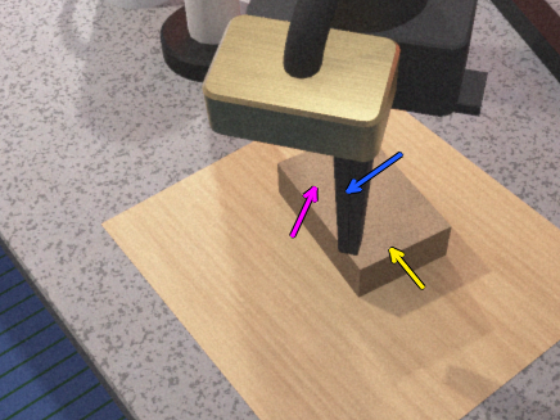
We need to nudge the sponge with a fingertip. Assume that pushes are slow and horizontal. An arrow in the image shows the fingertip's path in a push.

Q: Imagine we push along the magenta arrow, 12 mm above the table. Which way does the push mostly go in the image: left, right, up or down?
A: up

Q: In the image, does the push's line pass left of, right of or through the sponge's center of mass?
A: Left of it

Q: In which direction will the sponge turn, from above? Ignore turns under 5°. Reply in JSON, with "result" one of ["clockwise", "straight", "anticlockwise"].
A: {"result": "clockwise"}
